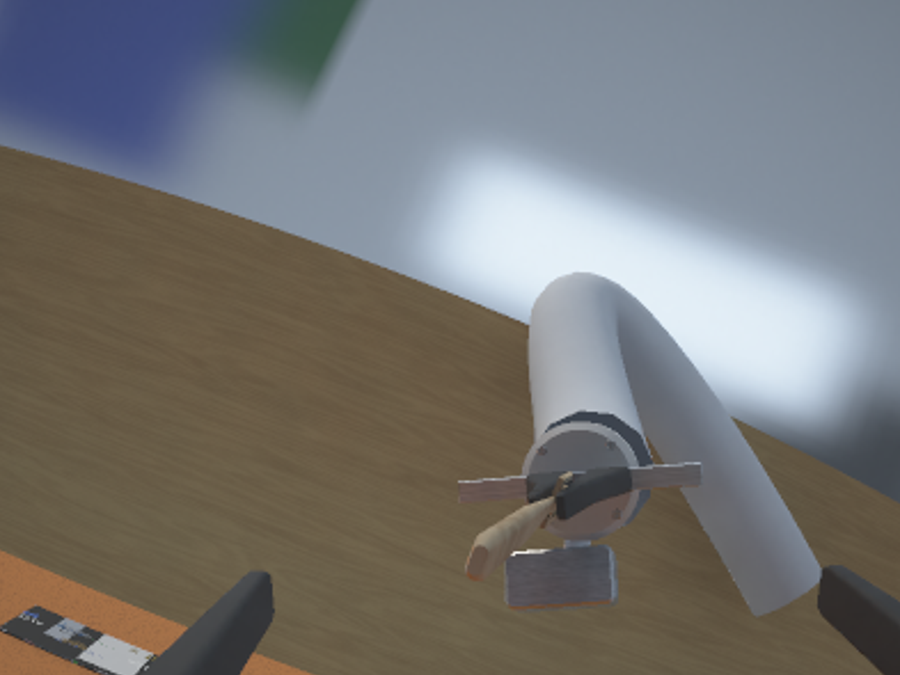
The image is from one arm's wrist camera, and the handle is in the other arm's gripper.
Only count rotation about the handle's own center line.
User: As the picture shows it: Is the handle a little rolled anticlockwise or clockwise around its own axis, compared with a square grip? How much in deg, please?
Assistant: 27 degrees clockwise
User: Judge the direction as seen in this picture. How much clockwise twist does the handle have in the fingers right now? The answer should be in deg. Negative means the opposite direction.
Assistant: 27
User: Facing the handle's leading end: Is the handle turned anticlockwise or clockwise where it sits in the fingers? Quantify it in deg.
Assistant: 27 degrees clockwise
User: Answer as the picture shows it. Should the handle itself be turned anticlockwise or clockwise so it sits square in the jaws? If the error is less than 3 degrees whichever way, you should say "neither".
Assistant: anticlockwise
